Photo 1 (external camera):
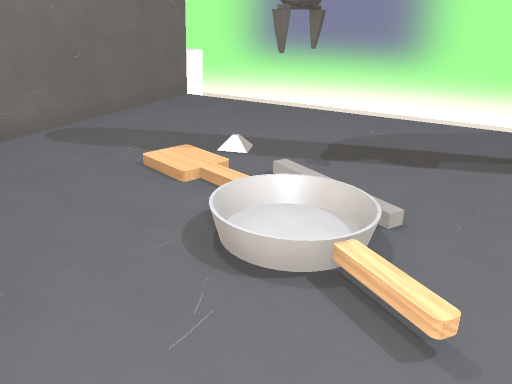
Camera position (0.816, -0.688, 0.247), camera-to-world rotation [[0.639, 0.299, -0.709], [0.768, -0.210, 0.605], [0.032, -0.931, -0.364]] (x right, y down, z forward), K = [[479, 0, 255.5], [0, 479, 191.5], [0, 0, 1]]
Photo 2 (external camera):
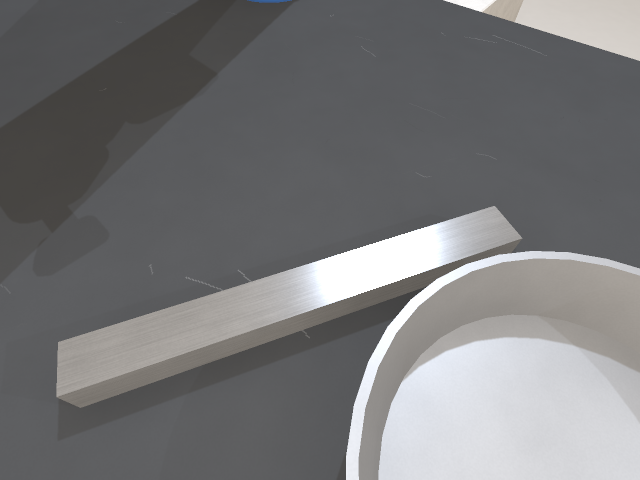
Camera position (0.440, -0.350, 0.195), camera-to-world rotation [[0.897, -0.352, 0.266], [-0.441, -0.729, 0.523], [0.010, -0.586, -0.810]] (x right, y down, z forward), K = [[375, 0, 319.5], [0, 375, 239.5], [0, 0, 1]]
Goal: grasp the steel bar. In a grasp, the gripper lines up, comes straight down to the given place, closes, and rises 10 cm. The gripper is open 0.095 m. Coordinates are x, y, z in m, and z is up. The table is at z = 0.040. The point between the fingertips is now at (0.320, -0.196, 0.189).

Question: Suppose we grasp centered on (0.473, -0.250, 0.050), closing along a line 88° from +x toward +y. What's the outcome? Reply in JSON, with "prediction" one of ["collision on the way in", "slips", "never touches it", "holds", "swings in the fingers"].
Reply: {"prediction": "holds"}
